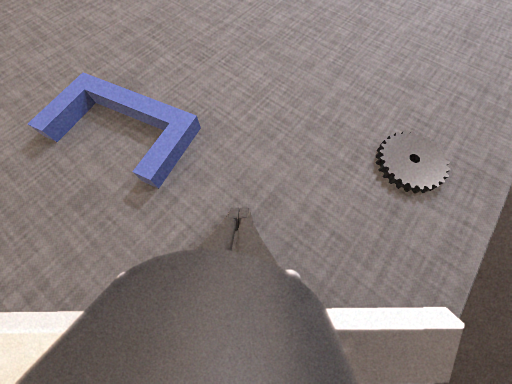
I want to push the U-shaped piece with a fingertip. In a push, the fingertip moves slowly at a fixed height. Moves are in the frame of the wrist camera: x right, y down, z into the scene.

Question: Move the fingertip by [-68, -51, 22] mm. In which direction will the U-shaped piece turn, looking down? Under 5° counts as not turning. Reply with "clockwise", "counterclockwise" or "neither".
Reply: neither
